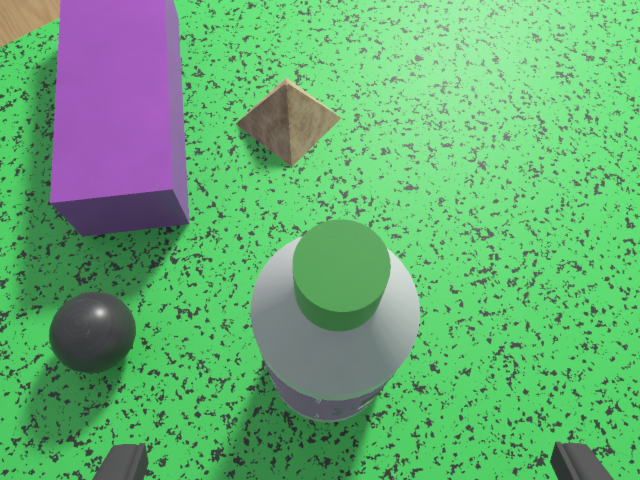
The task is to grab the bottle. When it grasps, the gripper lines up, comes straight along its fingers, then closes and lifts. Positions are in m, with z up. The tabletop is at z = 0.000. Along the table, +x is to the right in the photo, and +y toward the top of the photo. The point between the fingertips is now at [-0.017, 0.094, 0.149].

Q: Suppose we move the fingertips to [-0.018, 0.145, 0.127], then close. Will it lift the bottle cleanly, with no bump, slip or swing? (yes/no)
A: yes
